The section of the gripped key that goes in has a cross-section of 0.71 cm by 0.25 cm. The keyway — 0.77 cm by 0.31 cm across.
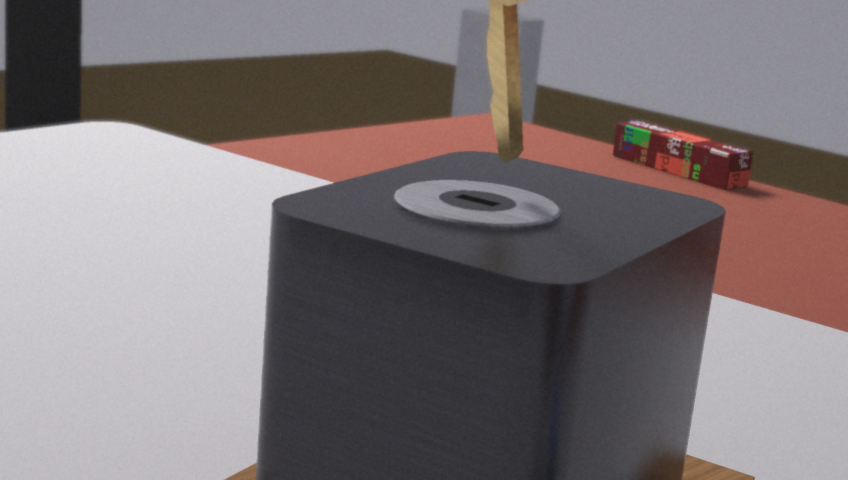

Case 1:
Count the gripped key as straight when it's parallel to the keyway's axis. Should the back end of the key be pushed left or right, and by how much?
Right, 8°
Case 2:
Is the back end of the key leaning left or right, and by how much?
Left, 8°
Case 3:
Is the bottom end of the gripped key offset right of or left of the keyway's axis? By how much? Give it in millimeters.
4 mm right
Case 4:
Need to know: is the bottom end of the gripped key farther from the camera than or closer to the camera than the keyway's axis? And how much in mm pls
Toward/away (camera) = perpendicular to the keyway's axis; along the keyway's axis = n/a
8 mm farther
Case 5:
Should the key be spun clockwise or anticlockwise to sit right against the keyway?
anticlockwise
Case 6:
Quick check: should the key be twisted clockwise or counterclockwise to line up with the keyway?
counterclockwise
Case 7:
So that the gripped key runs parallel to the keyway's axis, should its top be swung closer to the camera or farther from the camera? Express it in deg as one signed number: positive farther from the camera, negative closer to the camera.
20
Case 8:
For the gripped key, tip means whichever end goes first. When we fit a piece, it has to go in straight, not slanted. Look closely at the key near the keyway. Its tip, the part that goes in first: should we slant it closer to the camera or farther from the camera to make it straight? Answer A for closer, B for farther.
A
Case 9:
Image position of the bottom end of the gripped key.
(508, 157)
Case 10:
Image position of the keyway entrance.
(477, 200)
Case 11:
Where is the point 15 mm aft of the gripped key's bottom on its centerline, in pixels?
(504, 80)
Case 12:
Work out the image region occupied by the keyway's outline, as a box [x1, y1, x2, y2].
[453, 194, 501, 207]
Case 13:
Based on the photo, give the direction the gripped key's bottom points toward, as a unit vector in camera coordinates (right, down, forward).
[0.08, 0.81, 0.58]
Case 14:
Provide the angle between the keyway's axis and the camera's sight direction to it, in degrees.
76
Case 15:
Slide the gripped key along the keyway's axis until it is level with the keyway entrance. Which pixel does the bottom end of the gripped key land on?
(504, 192)
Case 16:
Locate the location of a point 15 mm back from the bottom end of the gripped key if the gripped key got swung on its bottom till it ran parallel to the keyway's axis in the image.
(517, 71)
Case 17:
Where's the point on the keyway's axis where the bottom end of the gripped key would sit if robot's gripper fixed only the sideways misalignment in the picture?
(481, 165)
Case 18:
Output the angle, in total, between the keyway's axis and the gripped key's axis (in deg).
21
